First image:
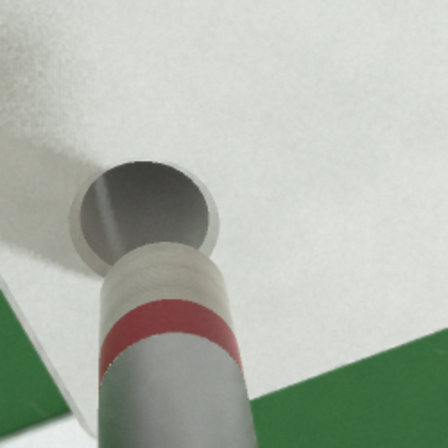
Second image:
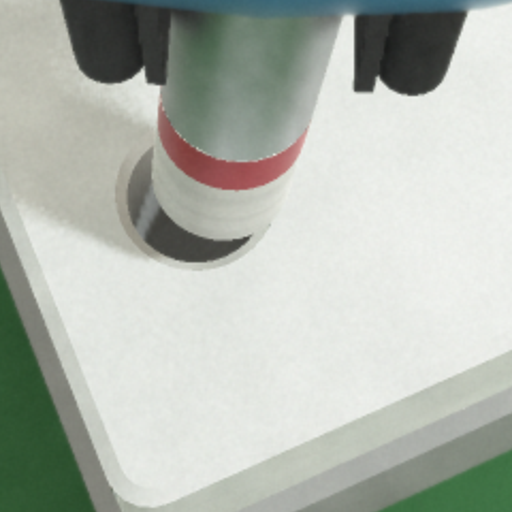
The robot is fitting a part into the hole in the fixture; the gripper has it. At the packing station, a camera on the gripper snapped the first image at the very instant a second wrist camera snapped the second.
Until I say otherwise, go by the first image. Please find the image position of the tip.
[163, 299]

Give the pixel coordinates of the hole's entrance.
[143, 224]

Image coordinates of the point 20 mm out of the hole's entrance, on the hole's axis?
[135, 327]

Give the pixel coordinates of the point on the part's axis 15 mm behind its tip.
[170, 377]

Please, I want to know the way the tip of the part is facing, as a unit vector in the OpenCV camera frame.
[-0.06, -0.22, 0.97]

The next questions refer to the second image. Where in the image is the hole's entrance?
[196, 192]

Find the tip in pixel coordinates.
[221, 177]

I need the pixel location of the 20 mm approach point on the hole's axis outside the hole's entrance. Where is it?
[194, 125]

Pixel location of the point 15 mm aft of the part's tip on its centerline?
[234, 110]

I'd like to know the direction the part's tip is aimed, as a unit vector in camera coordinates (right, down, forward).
[-0.11, 0.46, 0.88]

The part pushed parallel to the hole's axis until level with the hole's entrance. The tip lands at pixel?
[220, 212]

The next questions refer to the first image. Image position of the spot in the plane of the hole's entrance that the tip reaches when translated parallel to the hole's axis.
[166, 241]

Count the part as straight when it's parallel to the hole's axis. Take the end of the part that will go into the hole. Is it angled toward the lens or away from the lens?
Away from the lens

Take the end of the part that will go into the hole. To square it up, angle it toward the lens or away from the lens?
Toward the lens

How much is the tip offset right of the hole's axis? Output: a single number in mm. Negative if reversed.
2.8

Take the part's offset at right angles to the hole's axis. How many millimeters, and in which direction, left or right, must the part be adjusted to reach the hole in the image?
2.8 mm, left

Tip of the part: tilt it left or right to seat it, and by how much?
Right by 4°

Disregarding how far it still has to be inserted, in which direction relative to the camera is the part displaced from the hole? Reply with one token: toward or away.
away

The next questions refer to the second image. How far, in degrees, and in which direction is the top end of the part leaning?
5° to the right

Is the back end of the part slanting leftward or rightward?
It slants rightward.

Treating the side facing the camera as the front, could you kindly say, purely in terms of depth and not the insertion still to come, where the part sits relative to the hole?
In front of it

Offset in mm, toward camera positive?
2.4 mm
